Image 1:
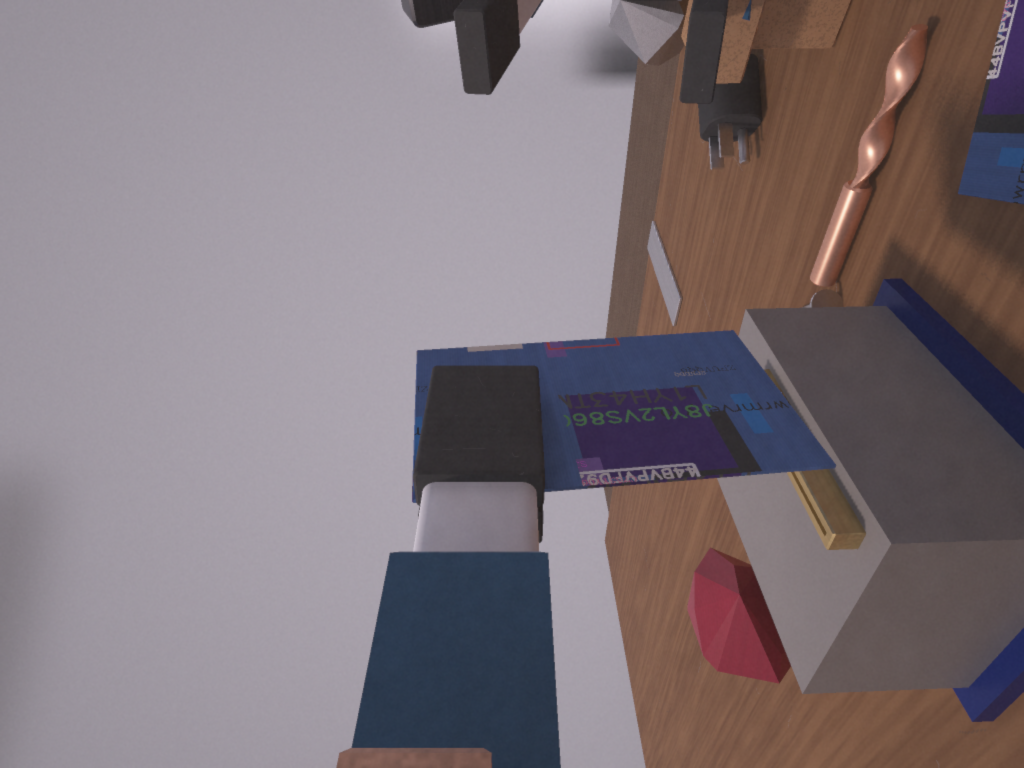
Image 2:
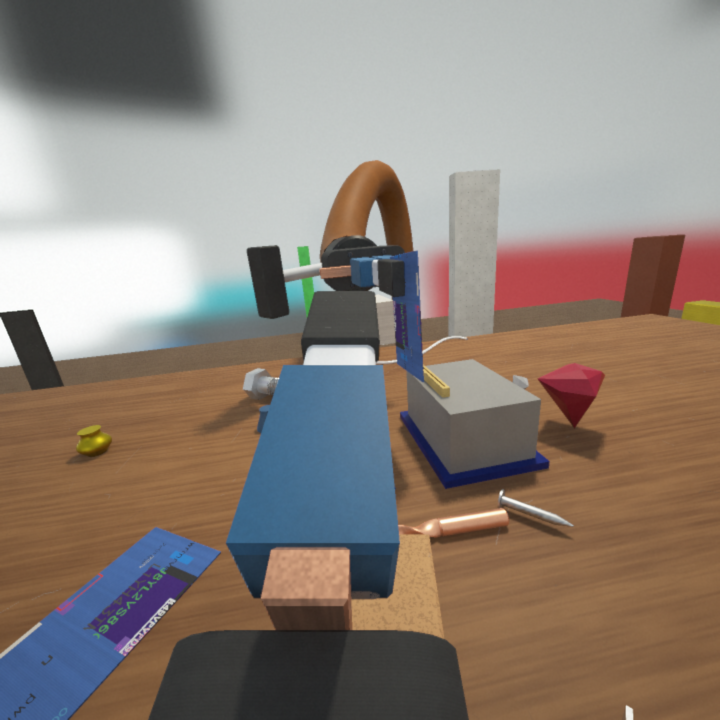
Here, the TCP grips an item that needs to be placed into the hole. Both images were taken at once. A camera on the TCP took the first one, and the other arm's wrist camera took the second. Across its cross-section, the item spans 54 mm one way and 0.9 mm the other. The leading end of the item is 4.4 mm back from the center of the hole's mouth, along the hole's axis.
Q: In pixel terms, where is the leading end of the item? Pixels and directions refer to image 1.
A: (777, 389)
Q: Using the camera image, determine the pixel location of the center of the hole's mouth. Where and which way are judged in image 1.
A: (779, 448)
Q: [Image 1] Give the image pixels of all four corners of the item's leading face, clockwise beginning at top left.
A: (736, 332), (833, 460), (832, 463), (735, 335)
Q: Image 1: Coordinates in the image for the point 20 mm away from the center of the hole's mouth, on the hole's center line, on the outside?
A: (701, 450)
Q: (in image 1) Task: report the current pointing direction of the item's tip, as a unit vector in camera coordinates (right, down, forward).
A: [0.99, -0.07, 0.08]
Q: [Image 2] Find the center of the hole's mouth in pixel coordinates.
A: (430, 373)
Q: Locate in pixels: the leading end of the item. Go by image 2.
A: (409, 372)
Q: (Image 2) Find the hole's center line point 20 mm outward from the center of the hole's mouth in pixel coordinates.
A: (429, 349)
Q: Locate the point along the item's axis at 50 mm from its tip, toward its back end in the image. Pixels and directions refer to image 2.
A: (405, 306)
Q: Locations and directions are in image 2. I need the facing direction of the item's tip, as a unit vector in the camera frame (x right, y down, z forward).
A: [0.09, 0.96, 0.25]
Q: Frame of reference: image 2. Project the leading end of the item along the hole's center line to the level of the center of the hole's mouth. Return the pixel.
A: (409, 377)
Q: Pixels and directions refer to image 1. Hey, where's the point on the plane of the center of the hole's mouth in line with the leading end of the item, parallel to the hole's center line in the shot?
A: (796, 388)
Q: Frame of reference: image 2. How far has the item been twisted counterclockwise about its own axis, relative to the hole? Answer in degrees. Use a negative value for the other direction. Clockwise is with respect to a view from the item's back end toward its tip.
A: 3
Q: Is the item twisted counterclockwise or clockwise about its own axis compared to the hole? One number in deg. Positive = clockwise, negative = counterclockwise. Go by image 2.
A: -3
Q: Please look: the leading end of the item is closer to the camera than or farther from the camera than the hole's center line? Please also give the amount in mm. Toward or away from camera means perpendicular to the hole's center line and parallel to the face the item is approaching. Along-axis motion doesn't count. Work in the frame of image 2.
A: Closer, 7.8 mm
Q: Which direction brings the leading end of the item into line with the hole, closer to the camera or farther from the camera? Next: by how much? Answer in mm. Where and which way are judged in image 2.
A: Farther, 7.8 mm
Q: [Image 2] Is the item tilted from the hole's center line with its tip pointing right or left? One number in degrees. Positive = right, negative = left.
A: 1
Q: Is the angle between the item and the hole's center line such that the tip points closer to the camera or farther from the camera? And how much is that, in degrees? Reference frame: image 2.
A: Closer, 4°
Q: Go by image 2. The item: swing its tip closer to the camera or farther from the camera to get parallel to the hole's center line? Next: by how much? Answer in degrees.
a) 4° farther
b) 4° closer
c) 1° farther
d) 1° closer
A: a
